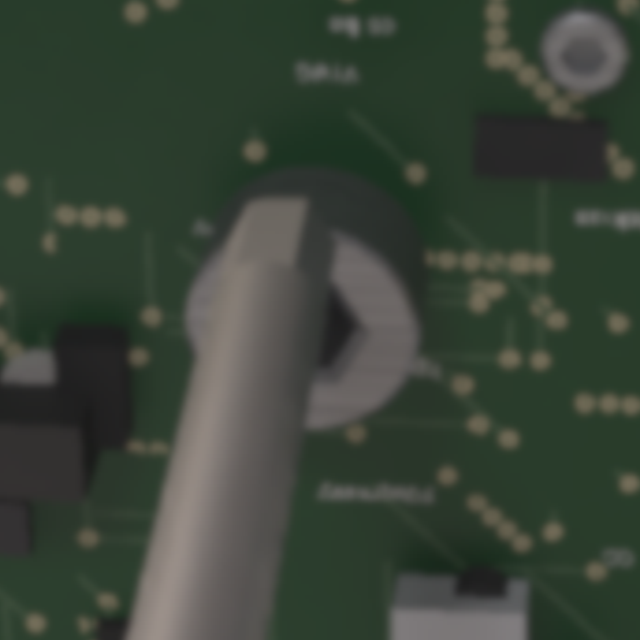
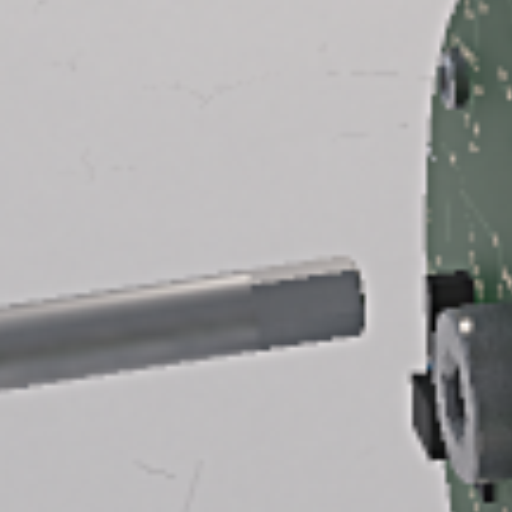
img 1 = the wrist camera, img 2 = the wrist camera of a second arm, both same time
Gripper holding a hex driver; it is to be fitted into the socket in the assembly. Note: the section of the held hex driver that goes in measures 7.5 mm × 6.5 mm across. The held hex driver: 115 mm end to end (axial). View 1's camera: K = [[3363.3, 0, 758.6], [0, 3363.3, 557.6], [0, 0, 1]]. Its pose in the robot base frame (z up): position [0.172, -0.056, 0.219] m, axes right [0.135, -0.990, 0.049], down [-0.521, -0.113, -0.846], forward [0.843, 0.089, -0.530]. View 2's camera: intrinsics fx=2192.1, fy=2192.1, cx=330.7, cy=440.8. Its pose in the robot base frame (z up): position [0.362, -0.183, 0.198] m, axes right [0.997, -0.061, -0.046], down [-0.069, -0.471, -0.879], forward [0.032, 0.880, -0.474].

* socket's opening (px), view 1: [301, 332]
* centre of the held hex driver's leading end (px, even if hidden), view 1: [283, 239]
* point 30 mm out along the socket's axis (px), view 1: [248, 552]
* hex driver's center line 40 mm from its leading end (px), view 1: [213, 562]
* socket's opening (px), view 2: [453, 397]
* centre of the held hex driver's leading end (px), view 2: [358, 294]
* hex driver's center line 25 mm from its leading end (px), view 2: [85, 336]
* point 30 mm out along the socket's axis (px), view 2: [137, 439]
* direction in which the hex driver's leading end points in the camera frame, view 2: [0.97, -0.16, 0.16]
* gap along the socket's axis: 9 mm
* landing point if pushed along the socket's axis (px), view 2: [451, 283]
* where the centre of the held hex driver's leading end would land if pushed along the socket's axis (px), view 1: [298, 183]
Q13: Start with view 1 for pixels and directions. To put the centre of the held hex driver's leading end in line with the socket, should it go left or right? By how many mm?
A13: right, 3 mm
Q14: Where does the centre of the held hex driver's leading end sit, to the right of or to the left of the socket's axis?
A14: left
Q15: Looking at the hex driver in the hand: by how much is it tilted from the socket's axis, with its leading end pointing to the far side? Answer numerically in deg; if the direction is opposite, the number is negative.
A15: -1
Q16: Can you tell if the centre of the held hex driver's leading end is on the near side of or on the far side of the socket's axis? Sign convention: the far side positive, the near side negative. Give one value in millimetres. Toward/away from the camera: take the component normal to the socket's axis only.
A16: -11
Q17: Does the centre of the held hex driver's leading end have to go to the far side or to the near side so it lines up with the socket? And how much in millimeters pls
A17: far side, 11 mm
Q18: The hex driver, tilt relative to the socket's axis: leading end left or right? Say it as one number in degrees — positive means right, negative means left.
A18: -1
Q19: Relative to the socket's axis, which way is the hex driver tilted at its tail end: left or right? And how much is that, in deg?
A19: right, 1°
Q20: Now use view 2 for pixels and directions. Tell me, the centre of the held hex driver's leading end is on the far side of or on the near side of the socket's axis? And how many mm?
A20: near side, 5 mm
